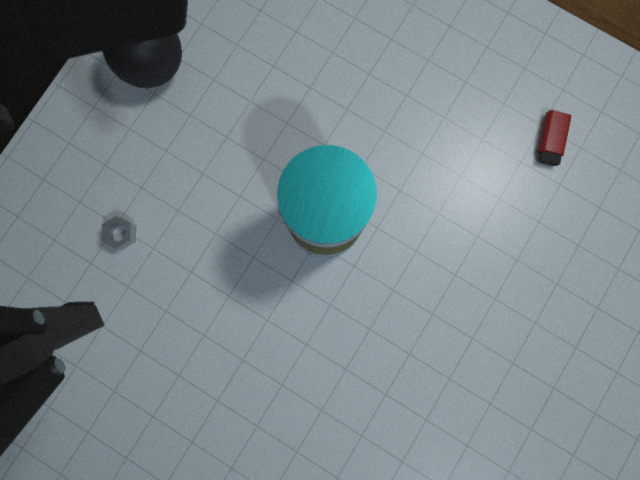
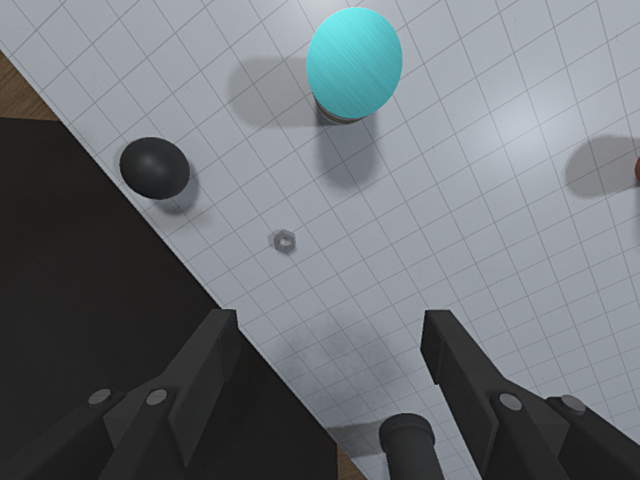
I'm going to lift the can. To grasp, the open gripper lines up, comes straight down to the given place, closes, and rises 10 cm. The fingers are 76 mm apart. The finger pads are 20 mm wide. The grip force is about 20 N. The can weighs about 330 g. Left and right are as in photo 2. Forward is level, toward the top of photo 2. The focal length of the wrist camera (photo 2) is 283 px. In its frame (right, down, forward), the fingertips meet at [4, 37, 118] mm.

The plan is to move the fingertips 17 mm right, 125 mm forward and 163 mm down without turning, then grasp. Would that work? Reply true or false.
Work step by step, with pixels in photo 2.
Open fingertips: [304, 72] and [398, 70]
Their height above the table: 84 mm
Way in: clear.
The fingers overlap it by 38 mm from their tips.
Width at the pads: 65 mm
Once gripped, the pads press on it head-on.
Weight: about 330 g
Center of mass: [348, 82], 4 mm horizontally from the middle of where it's gripped
The pads can hold that.
Answer: true

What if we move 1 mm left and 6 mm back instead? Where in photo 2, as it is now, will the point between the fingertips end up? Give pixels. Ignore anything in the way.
[327, 341]

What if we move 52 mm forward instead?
[331, 207]

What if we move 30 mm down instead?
[329, 292]

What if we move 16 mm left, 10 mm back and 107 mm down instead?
[309, 253]
